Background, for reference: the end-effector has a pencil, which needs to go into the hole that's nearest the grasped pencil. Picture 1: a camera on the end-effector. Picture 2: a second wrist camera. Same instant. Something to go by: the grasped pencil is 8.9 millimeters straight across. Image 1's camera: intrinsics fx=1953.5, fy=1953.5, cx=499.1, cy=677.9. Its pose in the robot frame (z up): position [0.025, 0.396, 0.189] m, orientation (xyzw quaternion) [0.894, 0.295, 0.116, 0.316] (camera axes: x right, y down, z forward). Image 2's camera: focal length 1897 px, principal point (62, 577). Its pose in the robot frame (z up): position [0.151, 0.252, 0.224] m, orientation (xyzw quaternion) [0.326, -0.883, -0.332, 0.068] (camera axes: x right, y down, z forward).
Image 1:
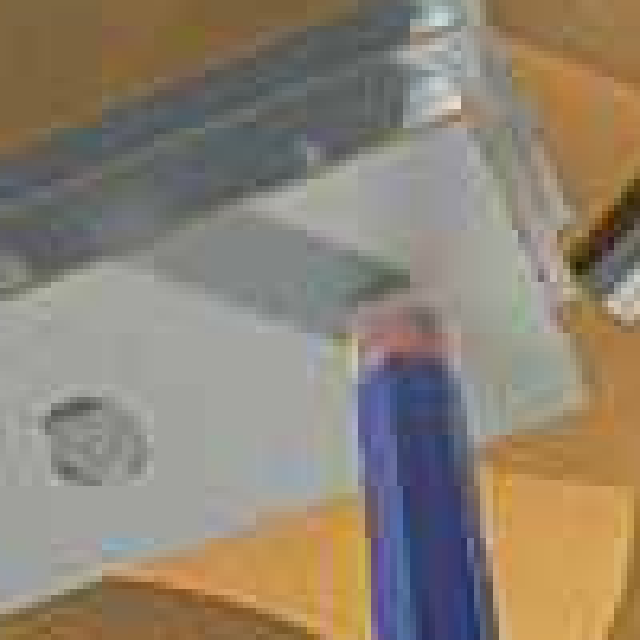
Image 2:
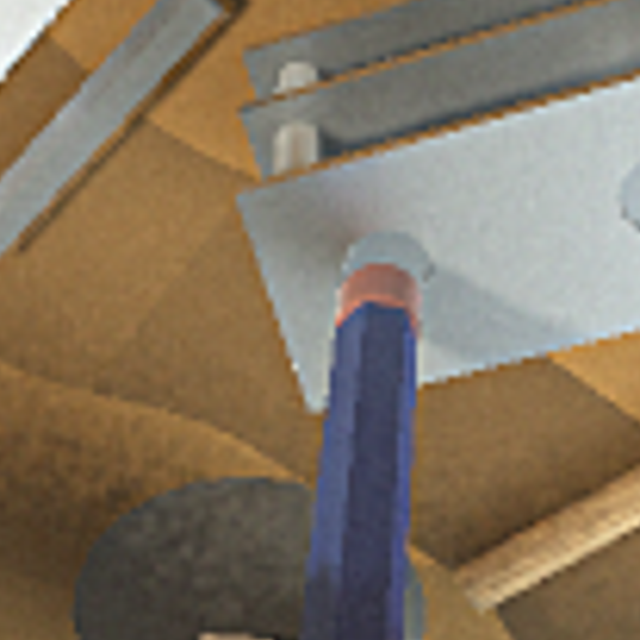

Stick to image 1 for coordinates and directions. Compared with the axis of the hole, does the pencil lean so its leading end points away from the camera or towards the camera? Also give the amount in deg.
0°
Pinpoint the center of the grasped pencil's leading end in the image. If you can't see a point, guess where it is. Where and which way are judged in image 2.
(380, 294)
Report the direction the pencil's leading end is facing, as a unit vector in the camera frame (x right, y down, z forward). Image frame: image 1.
[-0.09, -0.64, 0.77]
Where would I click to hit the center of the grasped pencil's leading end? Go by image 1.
(403, 343)
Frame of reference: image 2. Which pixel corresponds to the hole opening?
(386, 269)
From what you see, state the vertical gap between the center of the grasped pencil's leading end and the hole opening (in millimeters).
3.9
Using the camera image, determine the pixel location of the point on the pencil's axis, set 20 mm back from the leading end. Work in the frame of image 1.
(418, 473)
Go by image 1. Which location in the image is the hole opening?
(396, 329)
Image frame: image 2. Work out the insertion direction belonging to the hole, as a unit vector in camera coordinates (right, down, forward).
[0.10, -0.63, 0.77]
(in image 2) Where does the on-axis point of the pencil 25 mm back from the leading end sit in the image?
(369, 423)
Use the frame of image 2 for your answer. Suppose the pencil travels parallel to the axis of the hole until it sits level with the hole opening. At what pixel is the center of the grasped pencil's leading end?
(378, 276)
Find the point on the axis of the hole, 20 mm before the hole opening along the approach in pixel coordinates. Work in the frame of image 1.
(391, 454)
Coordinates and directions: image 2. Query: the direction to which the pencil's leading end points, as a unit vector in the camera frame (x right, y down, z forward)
[0.17, -0.62, 0.77]
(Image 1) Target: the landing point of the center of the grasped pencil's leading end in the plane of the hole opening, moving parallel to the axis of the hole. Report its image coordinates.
(404, 320)
